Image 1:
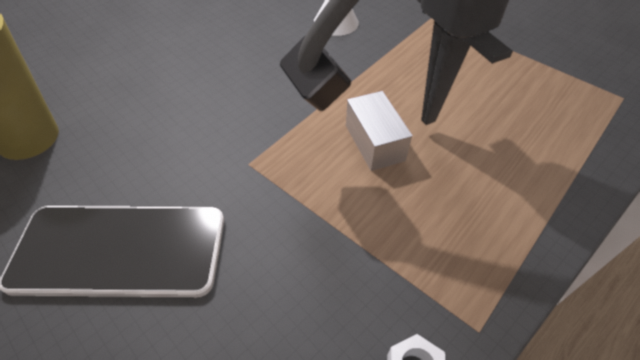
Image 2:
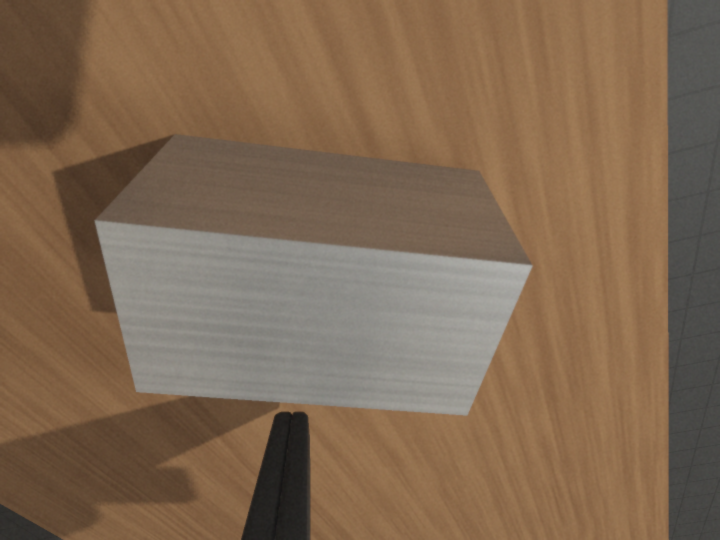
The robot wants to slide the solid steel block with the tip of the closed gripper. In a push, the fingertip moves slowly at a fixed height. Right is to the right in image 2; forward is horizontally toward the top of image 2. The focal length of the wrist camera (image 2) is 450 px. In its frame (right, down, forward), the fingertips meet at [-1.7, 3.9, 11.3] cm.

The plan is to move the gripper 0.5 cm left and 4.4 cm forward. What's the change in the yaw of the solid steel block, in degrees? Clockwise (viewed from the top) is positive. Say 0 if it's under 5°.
25

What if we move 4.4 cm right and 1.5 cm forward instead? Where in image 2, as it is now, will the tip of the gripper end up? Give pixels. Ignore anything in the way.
[476, 382]

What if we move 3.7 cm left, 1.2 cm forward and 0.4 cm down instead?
[137, 381]
